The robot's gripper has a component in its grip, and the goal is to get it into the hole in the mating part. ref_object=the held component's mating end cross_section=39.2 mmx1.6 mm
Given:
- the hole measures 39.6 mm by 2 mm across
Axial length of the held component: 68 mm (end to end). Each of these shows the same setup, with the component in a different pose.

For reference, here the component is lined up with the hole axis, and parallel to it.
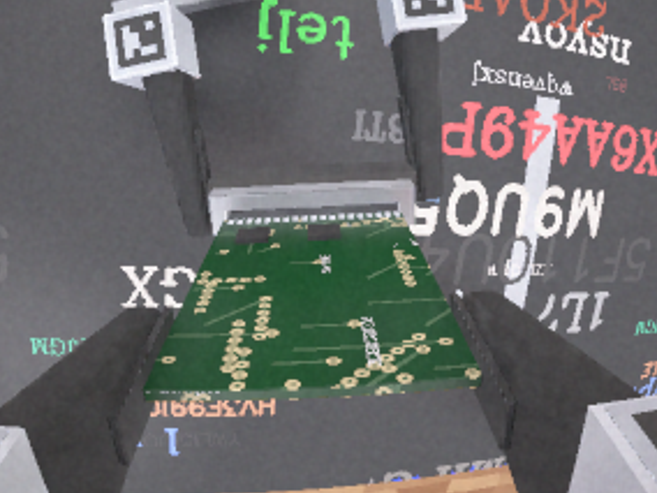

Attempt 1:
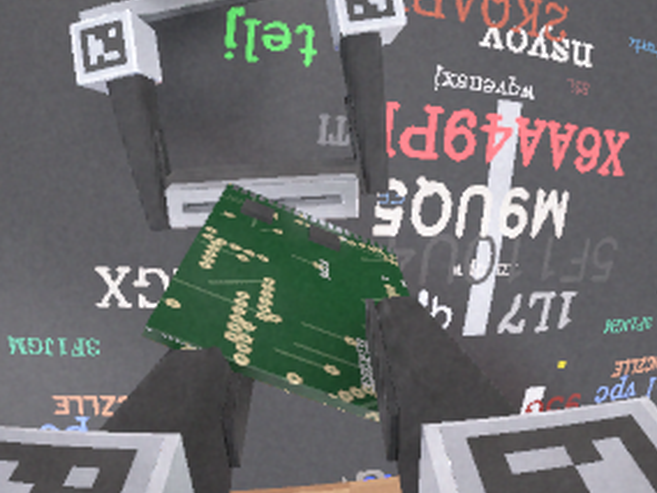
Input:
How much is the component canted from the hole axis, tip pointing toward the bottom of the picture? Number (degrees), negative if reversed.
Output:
-1
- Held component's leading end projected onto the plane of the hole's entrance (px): (309, 202)

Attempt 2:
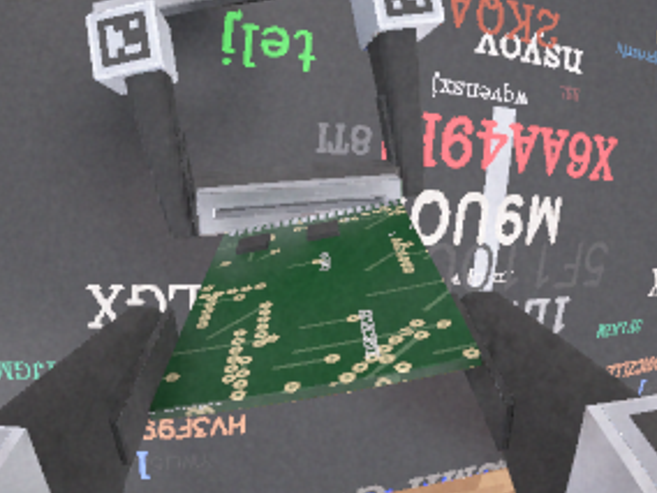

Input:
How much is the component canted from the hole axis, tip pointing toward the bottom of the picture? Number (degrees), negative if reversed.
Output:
-3
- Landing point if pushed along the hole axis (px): (309, 212)

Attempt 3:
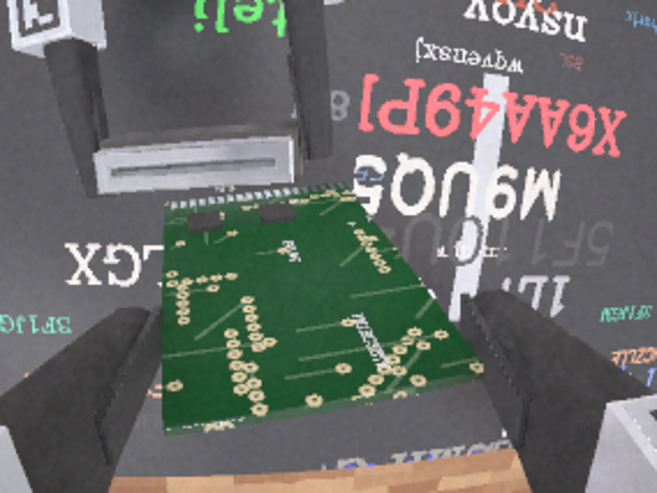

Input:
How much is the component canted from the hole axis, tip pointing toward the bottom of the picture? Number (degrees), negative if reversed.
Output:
-7
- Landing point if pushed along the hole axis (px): (259, 184)

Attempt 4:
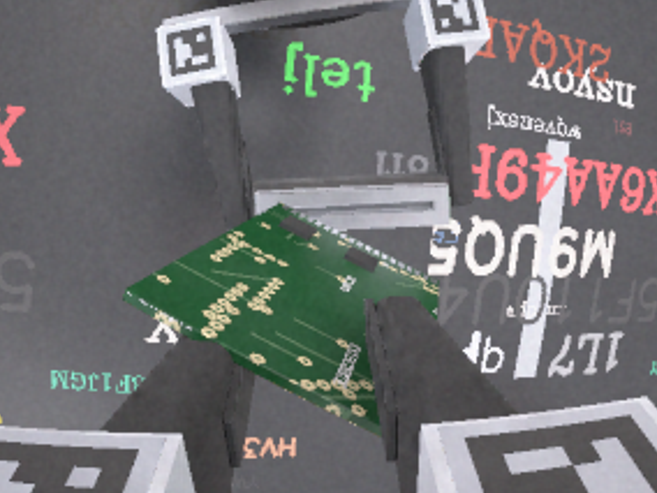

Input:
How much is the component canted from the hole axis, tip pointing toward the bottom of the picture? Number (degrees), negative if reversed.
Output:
-1
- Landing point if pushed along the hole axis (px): (354, 233)

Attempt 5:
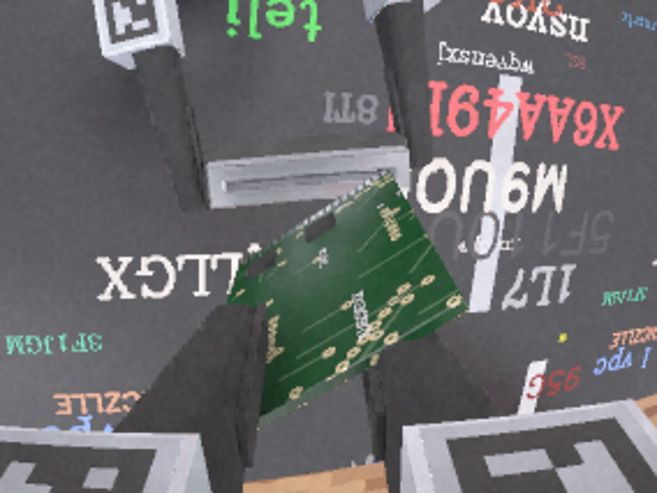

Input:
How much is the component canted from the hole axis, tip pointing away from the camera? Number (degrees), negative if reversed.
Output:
2
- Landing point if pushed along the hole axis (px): (309, 207)

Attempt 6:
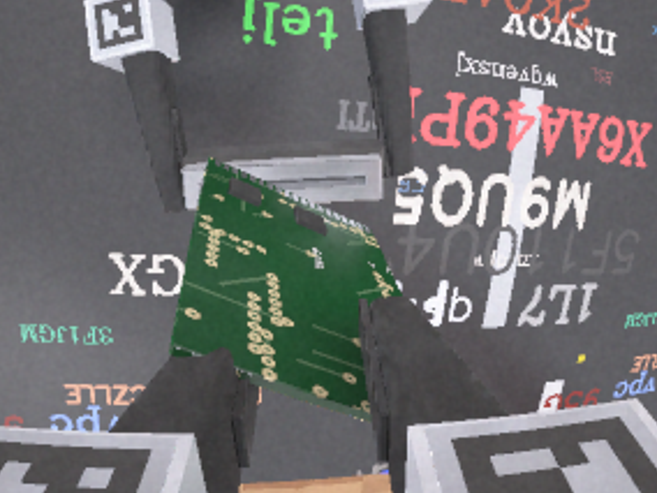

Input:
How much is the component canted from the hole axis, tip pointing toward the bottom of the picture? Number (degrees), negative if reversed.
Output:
-7
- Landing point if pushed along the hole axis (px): (293, 184)

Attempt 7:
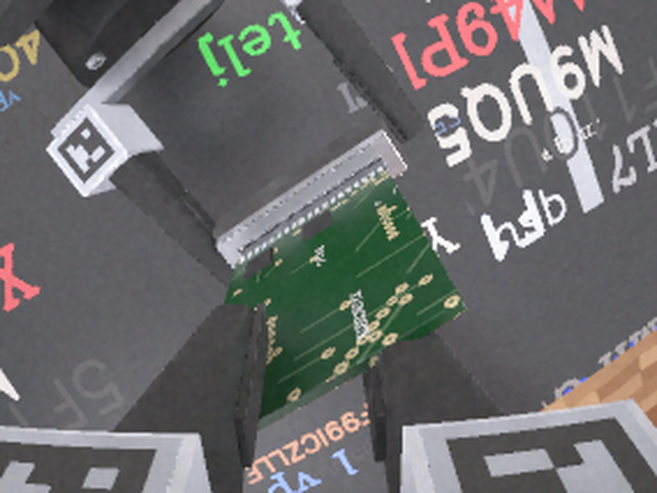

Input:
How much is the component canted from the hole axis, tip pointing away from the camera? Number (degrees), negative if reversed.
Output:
0
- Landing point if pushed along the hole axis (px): (310, 209)
